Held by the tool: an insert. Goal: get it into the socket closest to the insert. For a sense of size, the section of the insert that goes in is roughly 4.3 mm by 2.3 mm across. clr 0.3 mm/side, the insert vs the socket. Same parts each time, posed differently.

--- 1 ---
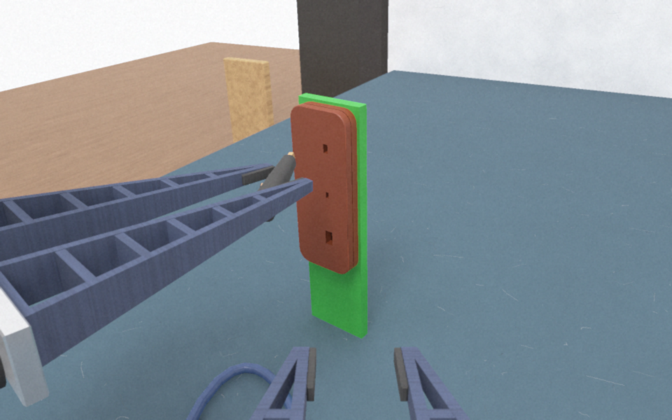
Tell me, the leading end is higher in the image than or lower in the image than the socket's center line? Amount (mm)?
3.7 mm higher
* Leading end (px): (292, 155)
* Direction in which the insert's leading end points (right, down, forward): [0.23, -0.59, 0.77]
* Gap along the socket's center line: 24.3 mm

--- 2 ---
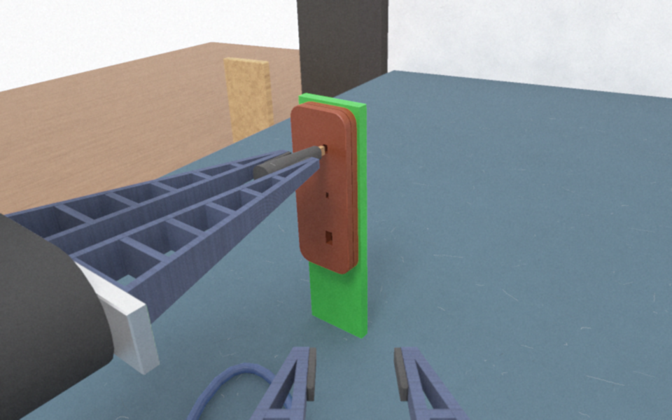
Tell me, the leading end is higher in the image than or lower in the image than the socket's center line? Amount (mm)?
0.0 mm
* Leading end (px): (322, 150)
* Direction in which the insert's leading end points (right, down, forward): [0.62, -0.37, 0.69]
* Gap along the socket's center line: 1.9 mm

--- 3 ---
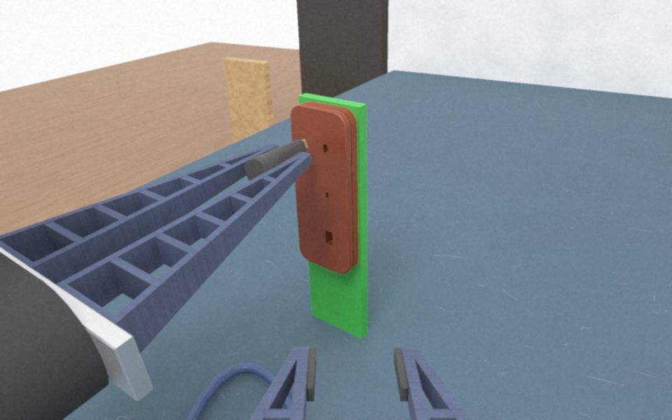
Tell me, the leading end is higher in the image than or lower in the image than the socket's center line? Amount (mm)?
6.8 mm higher
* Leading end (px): (305, 143)
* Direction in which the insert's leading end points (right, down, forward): [0.46, -0.39, 0.80]
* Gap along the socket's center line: 6.6 mm

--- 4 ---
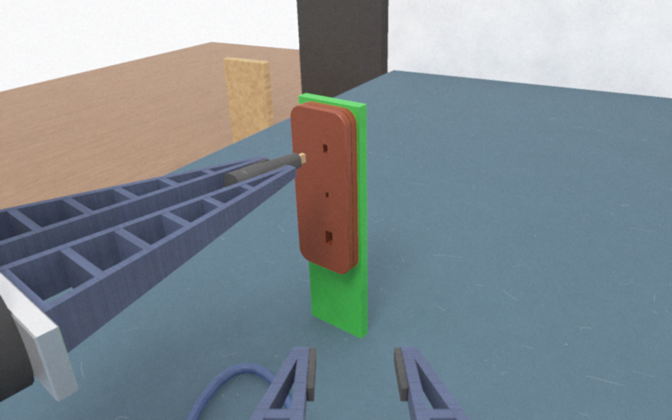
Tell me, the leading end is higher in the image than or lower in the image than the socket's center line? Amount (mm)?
0.6 mm higher
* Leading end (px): (304, 157)
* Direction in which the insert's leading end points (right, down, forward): [0.66, -0.35, 0.66]
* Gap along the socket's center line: 19.0 mm

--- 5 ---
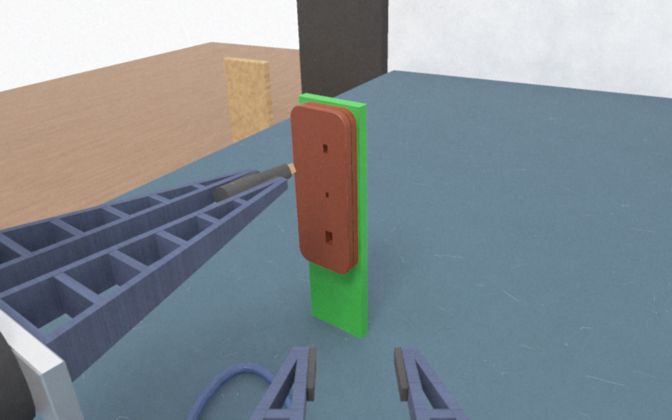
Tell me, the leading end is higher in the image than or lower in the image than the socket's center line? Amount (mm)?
1.6 mm lower
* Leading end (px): (293, 167)
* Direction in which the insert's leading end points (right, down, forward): [0.62, -0.37, 0.69]
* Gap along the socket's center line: 26.0 mm

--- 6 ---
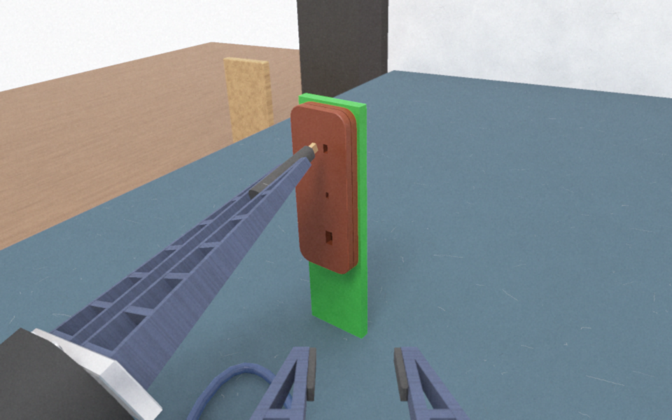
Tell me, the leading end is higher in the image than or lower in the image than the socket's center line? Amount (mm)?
3.2 mm higher
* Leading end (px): (315, 146)
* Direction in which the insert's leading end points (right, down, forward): [0.57, -0.62, 0.53]
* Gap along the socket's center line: 7.6 mm

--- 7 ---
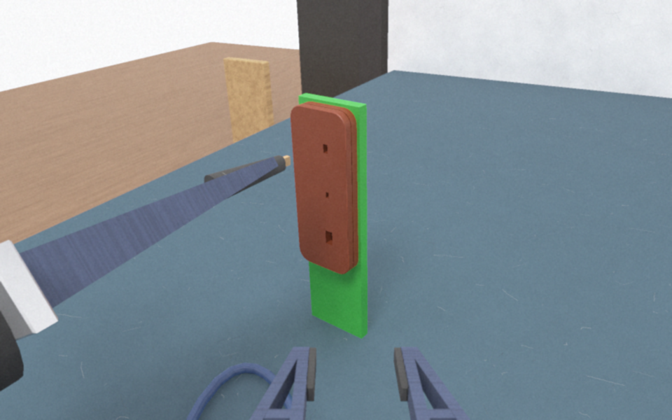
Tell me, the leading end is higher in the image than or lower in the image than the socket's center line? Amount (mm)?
2.6 mm higher
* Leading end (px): (288, 160)
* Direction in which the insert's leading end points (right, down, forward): [0.68, -0.34, 0.65]
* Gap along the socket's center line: 27.7 mm

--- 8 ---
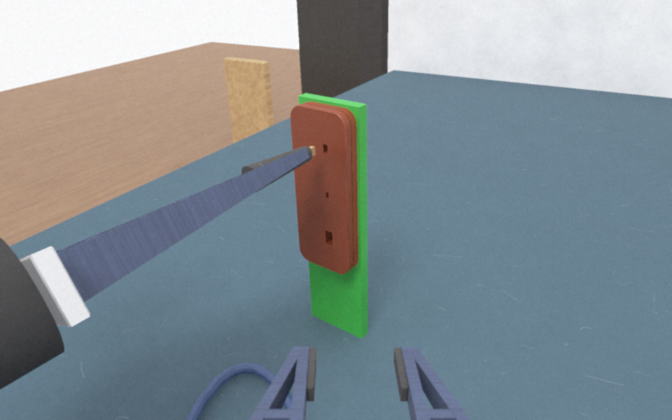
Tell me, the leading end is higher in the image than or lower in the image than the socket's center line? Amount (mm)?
1.9 mm higher
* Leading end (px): (313, 150)
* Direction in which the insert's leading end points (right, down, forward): [0.61, -0.37, 0.70]
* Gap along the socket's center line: 7.9 mm
